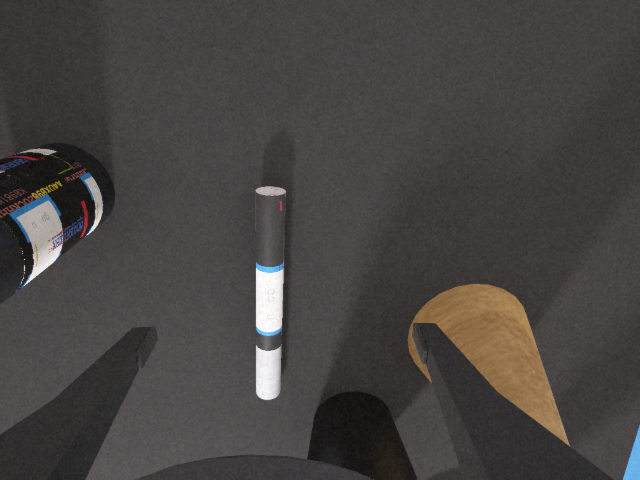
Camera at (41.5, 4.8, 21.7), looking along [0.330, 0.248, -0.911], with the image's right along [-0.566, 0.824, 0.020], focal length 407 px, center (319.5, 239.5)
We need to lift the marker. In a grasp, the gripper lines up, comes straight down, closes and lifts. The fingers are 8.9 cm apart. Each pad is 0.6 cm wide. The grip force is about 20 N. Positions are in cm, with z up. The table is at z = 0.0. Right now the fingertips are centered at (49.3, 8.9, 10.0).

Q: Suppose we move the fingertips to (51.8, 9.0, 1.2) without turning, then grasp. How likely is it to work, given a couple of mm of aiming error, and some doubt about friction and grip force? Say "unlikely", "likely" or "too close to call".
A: too close to call

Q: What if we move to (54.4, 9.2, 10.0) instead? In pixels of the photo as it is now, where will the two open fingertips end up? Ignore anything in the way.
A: (106, 425) and (333, 421)

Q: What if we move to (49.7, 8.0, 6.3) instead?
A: (162, 276) and (369, 274)

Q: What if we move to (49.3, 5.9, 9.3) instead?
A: (82, 280) and (341, 277)

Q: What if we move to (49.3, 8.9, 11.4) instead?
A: (141, 360) and (422, 355)
